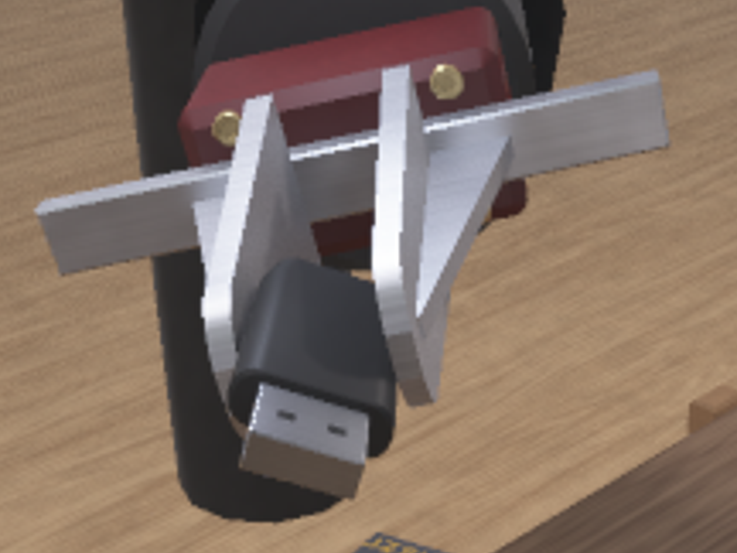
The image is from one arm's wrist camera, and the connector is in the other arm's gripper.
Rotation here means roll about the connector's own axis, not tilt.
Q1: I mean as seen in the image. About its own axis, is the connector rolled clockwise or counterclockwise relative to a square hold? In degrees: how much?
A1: Clockwise, 31°
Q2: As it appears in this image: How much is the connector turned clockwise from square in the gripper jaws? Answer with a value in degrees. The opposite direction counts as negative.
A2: 31
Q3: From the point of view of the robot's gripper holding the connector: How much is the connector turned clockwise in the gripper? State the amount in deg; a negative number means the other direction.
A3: -31
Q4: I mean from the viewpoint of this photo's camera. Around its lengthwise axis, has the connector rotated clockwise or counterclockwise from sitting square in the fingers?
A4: Clockwise
